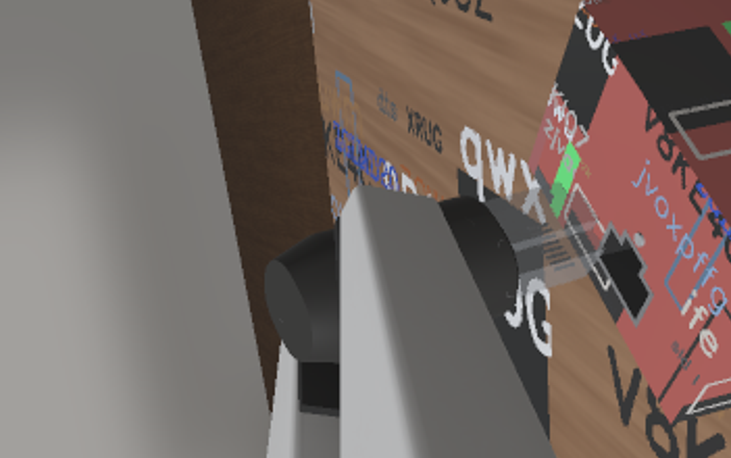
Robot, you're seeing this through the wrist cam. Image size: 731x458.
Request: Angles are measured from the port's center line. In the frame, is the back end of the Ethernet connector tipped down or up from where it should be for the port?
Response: down

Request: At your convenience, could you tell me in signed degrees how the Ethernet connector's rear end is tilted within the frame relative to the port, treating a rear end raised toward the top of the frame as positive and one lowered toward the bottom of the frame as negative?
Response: -3°

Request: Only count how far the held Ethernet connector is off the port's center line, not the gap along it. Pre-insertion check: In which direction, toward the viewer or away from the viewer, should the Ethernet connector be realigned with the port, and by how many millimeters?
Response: Away from the viewer, 8.9 mm

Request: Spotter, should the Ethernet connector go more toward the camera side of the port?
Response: No

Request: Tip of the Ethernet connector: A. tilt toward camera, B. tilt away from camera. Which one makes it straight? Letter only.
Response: A

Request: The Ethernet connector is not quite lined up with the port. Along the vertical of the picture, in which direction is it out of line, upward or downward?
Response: Upward
